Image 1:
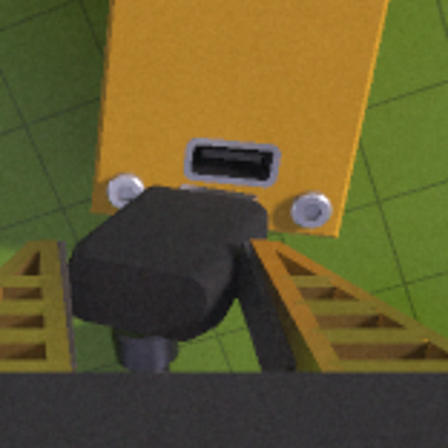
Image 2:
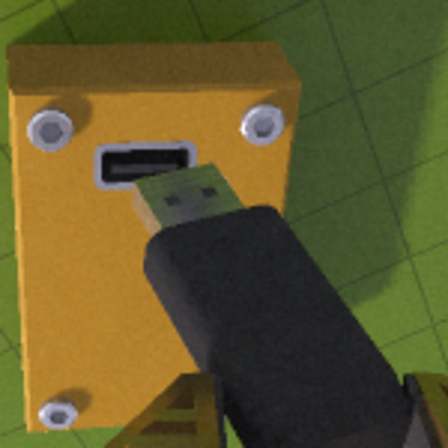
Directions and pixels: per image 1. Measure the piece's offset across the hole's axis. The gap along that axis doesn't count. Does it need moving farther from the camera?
No.
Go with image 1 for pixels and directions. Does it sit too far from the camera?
Yes.
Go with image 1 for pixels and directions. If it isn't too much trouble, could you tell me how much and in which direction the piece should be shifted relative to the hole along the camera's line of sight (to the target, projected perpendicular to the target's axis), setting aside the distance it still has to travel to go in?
2.1 mm toward the camera
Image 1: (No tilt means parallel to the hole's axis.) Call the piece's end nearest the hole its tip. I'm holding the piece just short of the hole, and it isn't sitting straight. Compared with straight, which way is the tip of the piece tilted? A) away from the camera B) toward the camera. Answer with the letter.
A
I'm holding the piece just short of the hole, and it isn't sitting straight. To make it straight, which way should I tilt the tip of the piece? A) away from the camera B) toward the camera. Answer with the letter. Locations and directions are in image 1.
B
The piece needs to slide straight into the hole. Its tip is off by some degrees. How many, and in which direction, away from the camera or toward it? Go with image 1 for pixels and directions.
14 degrees, away from the camera.
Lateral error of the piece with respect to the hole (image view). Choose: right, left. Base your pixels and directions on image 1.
Left
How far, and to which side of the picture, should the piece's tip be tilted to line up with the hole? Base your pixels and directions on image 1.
12° to the left
